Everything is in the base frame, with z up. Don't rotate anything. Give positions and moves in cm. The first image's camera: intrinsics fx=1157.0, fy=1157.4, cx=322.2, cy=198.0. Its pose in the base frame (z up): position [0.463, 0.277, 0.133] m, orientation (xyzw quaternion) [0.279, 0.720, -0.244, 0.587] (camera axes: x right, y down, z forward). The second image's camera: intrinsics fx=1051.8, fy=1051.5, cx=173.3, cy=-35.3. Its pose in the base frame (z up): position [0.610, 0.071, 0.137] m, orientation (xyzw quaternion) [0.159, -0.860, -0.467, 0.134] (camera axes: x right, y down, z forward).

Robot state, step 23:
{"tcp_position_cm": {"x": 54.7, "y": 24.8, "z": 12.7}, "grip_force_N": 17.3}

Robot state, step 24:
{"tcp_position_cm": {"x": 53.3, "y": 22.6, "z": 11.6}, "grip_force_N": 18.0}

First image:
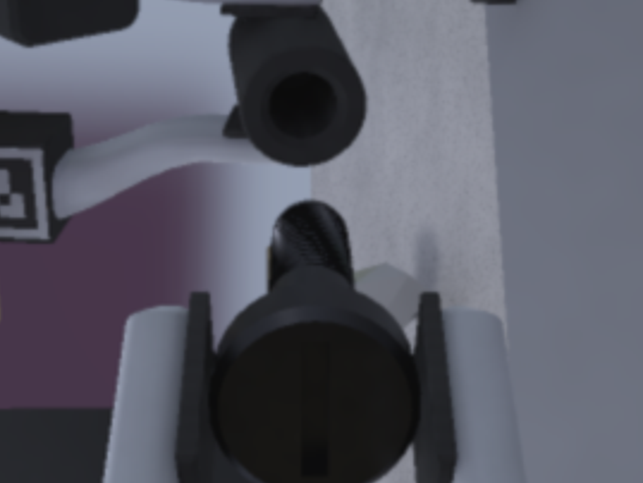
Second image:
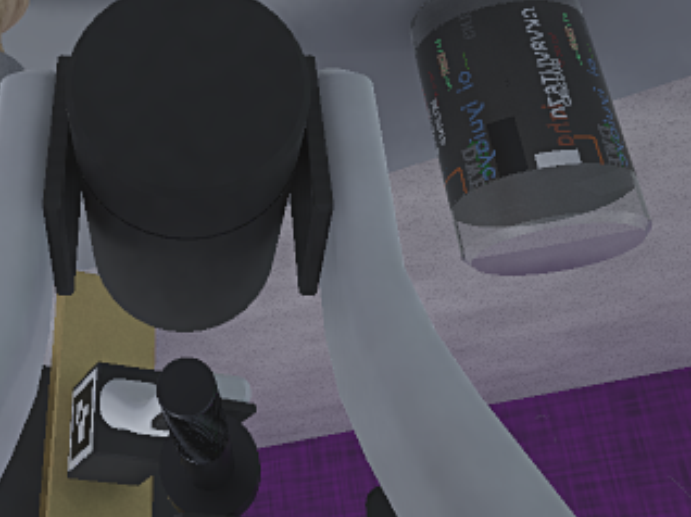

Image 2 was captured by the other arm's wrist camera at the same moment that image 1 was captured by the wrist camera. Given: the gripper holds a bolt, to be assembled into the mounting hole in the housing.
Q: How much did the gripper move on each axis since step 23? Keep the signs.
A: {"x": -1.4, "y": -2.2, "z": -1.1}
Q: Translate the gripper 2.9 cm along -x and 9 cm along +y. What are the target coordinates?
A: {"x": 50.4, "y": 31.6, "z": 11.6}
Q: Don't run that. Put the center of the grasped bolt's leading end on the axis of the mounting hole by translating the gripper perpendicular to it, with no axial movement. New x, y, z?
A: {"x": 53.3, "y": 22.6, "z": 11.2}
